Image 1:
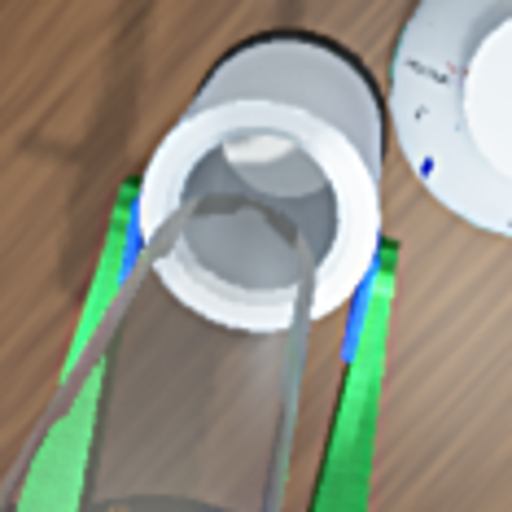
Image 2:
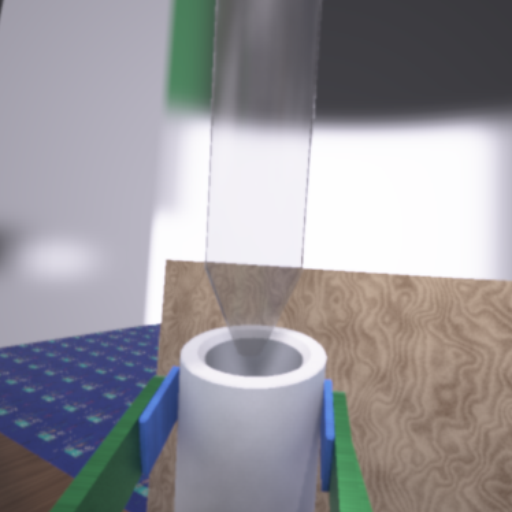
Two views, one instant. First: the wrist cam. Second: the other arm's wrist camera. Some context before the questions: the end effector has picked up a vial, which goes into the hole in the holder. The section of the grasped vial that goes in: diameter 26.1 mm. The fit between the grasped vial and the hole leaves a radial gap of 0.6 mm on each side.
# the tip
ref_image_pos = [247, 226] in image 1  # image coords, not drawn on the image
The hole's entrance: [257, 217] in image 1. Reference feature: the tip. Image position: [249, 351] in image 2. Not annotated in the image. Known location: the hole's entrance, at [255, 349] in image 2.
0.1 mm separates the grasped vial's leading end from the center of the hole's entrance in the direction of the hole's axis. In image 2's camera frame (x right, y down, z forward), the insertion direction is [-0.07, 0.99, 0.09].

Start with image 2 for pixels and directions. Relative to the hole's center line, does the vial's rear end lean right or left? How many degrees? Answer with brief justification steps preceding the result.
Tip at [249, 351]
50 mm back along its center line: [260, 167]
If it were straight, that would be at [260, 167]
The difference has a component of 0.0 px left
At about 3.85 px/mm, that's 0.0 / 3.85 = 0.0 mm
Its rear end leans asin(0.0 / 50) = 0° that way
So: 0 degrees

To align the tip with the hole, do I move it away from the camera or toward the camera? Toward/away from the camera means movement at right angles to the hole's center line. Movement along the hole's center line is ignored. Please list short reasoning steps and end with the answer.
Image 2: tip at [249, 351], hole at [255, 349]
Image 1: tip at [247, 226], hole at [257, 217]
Let g be the gap along the axis, d the offset away from image 2's camera, and s the offset to the right in image 2
s ≈ -1.5 mm
In image 2 it looks -0.5 mm out along the axis: 0.92 g + 0.4 d = -0.5
In image 1 it looks 2.0 mm out along the axis: 0.33 g - 0.91 d - 0.23 s = 2.0
Solving: g = 0.2 mm, d = -1.7 mm
So: Away
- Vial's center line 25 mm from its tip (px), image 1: [226, 283]
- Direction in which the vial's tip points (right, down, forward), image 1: [0.12, -0.17, 0.98]
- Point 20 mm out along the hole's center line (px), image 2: [259, 279]
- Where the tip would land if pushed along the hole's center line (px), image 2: [249, 352]
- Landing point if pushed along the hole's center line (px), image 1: [247, 226]
